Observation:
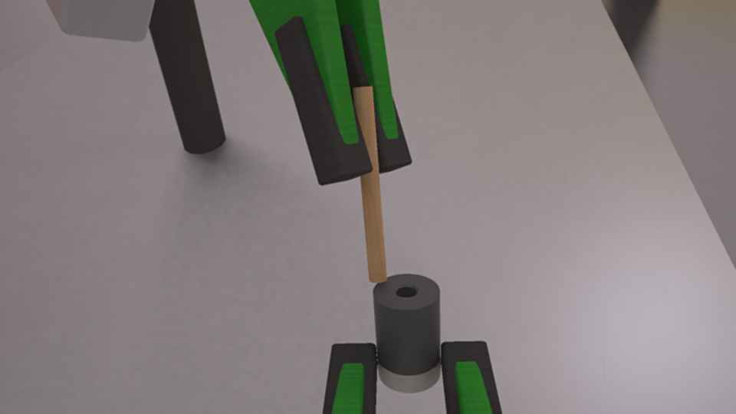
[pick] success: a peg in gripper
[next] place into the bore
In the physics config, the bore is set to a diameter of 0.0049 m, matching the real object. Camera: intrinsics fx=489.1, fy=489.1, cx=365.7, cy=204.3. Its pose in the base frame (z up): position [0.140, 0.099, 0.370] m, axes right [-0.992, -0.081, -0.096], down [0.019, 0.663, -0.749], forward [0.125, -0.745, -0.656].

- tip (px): [378, 279]
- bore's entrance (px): [406, 290]
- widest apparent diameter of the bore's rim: 21 px
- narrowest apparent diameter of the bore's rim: 11 px
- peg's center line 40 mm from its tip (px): [364, 112]
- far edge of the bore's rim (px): [405, 285]
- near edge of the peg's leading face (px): [378, 282]
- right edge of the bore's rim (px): [416, 290]
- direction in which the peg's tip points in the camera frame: [0.08, 0.97, 0.21]
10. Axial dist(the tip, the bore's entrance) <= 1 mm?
yes
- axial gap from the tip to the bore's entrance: 0.9 mm
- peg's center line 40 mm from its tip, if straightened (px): [367, 115]
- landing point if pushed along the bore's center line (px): [378, 282]
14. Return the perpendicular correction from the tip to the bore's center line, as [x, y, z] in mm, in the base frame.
[-6.9, 3.3, 1.2]
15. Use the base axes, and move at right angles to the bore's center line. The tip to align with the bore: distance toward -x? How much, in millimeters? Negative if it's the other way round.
+6.9
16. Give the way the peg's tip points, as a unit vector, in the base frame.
[-0.04, 0.48, -0.88]
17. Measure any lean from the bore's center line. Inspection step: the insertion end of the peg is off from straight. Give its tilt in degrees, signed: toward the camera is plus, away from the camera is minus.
10°
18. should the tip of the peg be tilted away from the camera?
yes
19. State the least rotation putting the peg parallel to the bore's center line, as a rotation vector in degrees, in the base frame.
[-9, -2, -1]
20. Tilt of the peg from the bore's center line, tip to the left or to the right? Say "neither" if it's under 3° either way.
neither
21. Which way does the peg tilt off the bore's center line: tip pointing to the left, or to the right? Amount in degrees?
right, 1°
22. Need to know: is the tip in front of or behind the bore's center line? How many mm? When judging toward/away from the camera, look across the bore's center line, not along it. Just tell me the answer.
behind, 4.1 mm
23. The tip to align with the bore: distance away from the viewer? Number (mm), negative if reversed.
-4.1
